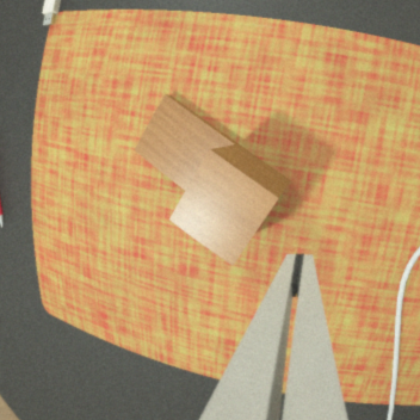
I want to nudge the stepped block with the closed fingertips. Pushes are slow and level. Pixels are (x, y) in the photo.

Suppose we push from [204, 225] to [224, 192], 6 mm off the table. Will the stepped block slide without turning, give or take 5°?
Yes.
